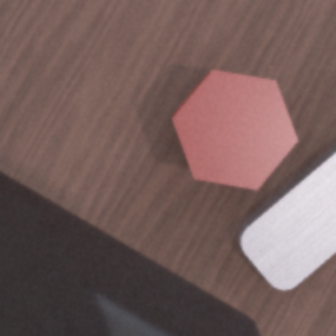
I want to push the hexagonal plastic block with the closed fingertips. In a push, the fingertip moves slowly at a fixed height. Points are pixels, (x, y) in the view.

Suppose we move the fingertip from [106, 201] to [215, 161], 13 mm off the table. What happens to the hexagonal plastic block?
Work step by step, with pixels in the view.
In the view, it goes mostly right.
The center of mass is at [229, 127].
The push's line passes below the center of mass.
Pushing right, below the center of mass, turns it counterclockwise.
Answer: It slides, and turns counterclockwise by about 30° (seen from above).
